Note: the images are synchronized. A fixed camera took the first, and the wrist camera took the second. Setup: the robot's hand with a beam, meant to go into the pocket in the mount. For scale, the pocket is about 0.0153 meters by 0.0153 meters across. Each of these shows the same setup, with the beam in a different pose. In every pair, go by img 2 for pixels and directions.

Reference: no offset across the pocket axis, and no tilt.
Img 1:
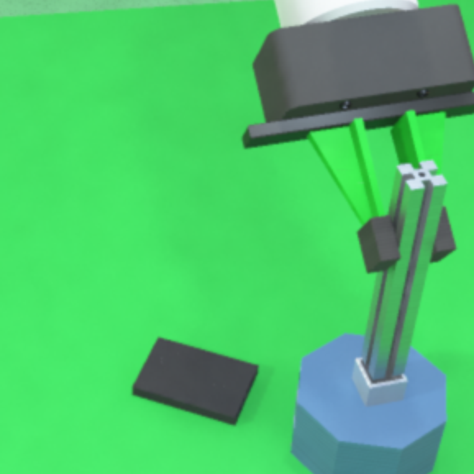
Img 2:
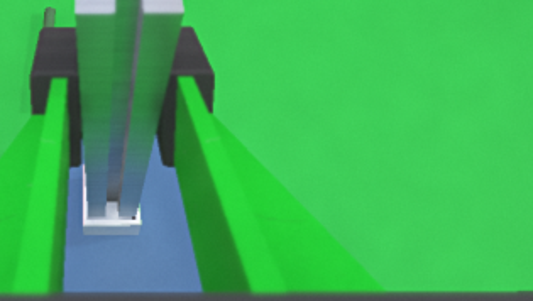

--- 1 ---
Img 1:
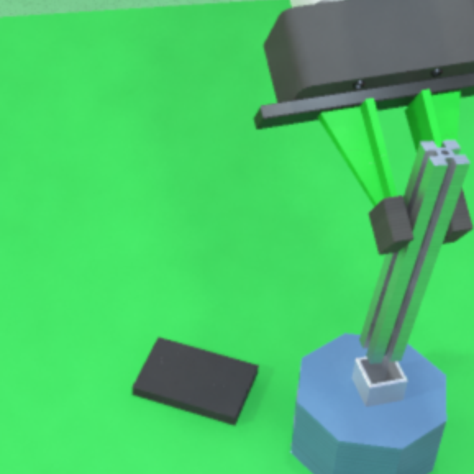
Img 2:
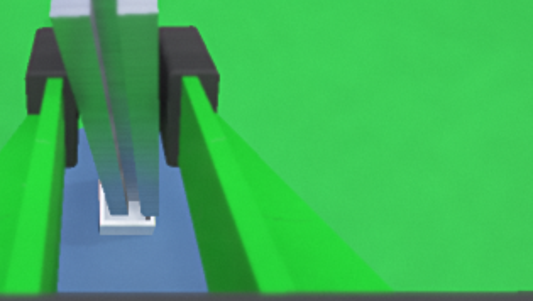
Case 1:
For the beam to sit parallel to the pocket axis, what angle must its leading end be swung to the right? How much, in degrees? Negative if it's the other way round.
-5
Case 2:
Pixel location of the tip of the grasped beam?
x=134, y=189
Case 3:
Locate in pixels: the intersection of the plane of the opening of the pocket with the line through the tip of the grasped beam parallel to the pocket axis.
x=132, y=199
